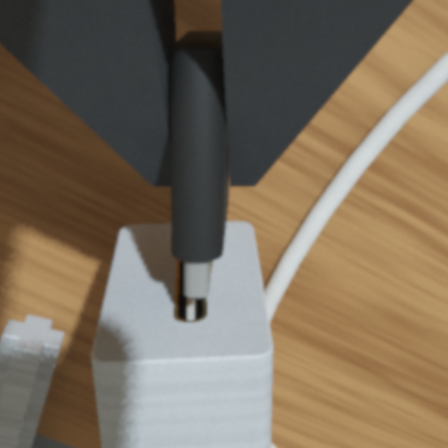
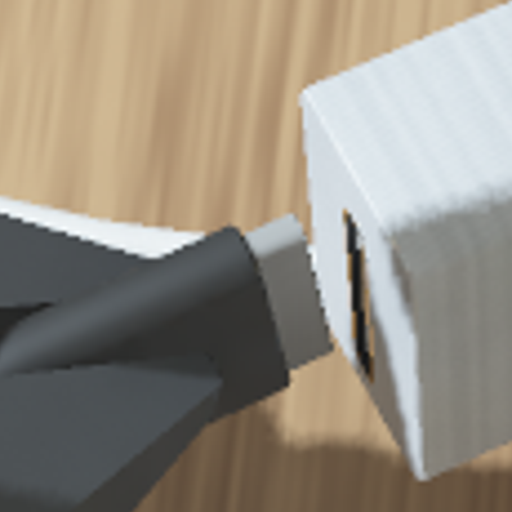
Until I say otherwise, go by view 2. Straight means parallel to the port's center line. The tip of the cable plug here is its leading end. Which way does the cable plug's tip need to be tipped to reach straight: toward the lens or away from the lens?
Away from the lens, by 6°.

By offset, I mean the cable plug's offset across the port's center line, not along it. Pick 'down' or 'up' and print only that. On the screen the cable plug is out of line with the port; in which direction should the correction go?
down

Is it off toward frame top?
Yes

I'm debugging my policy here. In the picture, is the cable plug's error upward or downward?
Upward

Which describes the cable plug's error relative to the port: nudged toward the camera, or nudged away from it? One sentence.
It's nudged toward the camera.

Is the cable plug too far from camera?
No

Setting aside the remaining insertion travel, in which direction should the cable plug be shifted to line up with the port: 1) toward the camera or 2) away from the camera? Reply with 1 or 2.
2
